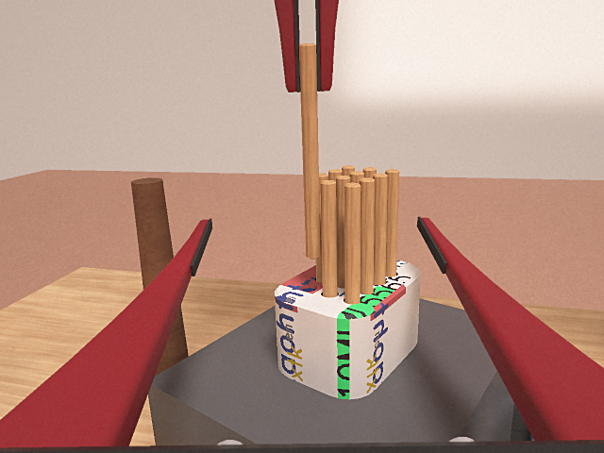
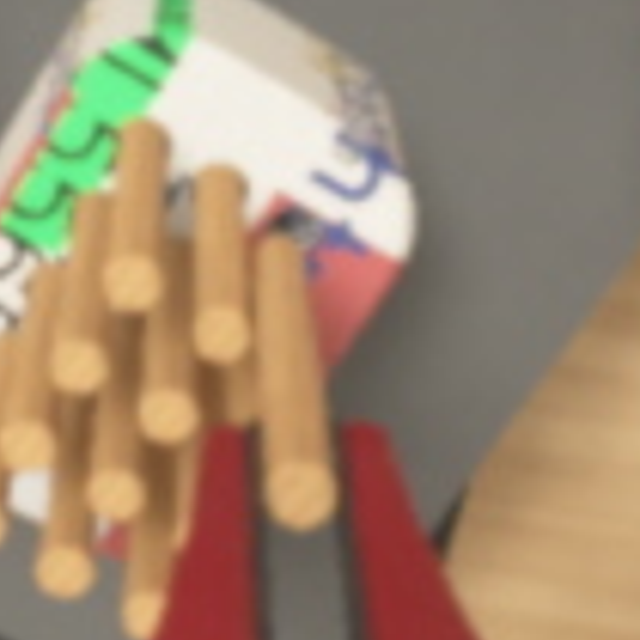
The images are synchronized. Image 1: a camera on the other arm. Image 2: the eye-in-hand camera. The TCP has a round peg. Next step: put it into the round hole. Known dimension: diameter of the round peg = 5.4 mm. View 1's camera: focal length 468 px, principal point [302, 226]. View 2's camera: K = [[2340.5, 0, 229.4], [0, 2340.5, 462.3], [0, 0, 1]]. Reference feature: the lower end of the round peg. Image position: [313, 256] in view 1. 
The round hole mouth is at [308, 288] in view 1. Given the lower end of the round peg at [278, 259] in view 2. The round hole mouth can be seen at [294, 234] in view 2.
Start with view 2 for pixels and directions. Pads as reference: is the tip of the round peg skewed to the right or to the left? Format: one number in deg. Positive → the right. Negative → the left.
0
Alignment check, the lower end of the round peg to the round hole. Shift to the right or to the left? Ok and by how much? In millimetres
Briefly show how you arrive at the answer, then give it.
Tip at [278, 259], round hole at [294, 234]
Gap along the axis ≈ 13.7 mm
Pushed straight in, it lands at [274, 215]
Its miss has a component of 18.0 px to the left
Scale that way ≈ 9.17 px/mm
Offset = 18.0 / 9.17 = 2.0 mm
So: 2.0 mm right
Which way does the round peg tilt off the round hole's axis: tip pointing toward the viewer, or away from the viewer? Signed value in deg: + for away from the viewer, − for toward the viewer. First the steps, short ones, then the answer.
If it were straight, the round peg would be seen about 20° from end-on
It's seen about 14° from end-on
Its rear end leans 20 - 14 = 6° toward the viewer, so its tip points away from the viewer
So: 6
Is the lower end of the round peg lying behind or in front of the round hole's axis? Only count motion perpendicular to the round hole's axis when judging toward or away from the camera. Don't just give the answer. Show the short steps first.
View 2: tip at [278, 259], round hole at [294, 234]
View 1: tip at [313, 256], round hole at [308, 288]
Let g be the gap along the axis, d the offset away from view 2's camera, and s the offset to the right in view 2
s ≈ -2.0 mm
In view 2 it looks 2.4 mm out along the axis: 0.34 g + 0.94 d + 0.01 s = 2.4
In view 1 it looks 11.5 mm out along the axis: 0.91 g + 0.41 d - 0.01 s = 11.5
Solving: g = 13.7 mm, d = -2.4 mm
So: in front
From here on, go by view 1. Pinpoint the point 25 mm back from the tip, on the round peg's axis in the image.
[311, 191]
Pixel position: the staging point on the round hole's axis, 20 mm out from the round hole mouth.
[307, 238]
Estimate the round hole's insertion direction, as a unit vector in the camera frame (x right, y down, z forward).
[0.03, 0.96, 0.29]
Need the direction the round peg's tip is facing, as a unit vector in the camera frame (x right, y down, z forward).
[0.03, 0.92, 0.39]
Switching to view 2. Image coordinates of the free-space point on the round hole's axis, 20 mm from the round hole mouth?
[301, 301]
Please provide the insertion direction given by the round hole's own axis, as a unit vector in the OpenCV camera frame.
[-0.01, -0.43, 0.90]
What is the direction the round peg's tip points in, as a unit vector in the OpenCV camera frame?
[0.00, -0.33, 0.95]
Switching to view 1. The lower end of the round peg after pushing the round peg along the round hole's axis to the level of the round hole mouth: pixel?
[314, 290]
